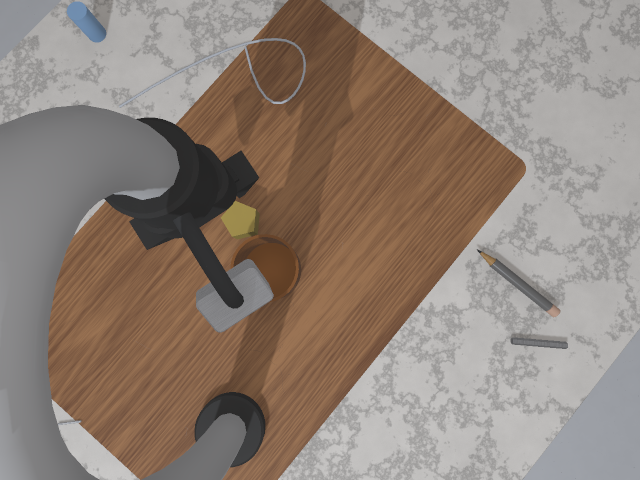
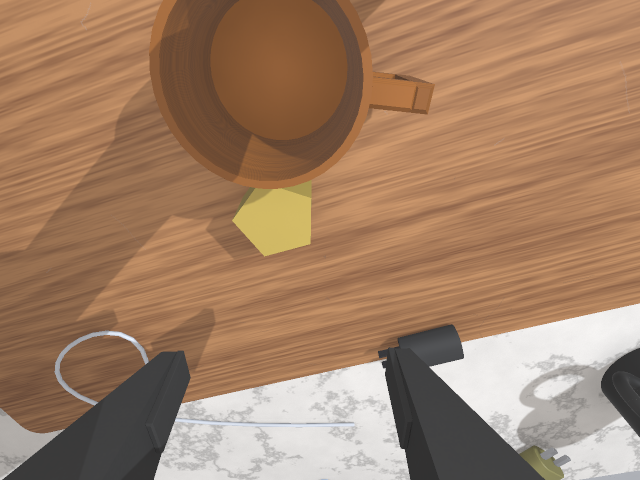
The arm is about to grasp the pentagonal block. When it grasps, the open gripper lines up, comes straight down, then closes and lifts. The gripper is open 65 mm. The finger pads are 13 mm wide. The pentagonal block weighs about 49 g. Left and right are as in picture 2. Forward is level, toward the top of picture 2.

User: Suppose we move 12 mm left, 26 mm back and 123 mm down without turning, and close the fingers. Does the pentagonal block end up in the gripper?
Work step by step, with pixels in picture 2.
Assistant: Open fingertips: (234, 245) and (332, 244)
Their height above the table: 16 mm
Way in: clear.
The fingers overlap it by 20 mm from their tips.
They only catch its edge, so the first finger pushes it aside.
Answer: No.
